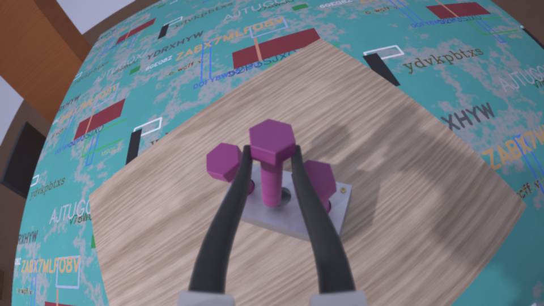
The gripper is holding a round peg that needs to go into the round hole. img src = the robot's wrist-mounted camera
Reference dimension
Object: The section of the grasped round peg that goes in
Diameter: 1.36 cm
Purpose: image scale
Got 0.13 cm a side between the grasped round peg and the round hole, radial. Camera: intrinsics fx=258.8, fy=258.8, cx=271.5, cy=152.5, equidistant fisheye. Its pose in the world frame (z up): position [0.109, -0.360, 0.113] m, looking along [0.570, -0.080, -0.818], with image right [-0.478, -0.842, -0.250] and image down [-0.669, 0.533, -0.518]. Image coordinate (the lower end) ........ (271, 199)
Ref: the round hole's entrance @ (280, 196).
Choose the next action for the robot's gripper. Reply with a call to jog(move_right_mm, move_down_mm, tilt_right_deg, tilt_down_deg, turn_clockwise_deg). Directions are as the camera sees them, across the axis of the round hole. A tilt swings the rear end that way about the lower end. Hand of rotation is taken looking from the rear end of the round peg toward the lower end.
jog(4.7, -5.3, -14, 9, 0)
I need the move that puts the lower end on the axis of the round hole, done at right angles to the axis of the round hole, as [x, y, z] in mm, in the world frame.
[2.3, -6.7, 0.0]
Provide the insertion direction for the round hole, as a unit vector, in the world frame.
[0.00, 0.00, -1.00]
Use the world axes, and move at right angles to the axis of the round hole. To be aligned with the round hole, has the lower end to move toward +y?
No
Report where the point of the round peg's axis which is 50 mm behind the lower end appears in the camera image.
(271, 153)
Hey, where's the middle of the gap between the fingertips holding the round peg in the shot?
(271, 152)
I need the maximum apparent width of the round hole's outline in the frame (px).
21 px
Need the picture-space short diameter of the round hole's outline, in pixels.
19 px
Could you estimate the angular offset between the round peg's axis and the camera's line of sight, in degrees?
31 degrees
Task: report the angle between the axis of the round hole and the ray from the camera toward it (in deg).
26 degrees
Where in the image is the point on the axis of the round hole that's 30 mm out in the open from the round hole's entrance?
(270, 179)
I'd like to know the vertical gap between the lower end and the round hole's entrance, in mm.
9 mm
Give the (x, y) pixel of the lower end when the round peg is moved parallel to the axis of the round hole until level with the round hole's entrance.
(274, 203)
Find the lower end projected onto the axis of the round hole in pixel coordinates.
(278, 191)
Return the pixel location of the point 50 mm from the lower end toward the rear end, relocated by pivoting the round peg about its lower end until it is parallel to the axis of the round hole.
(249, 166)
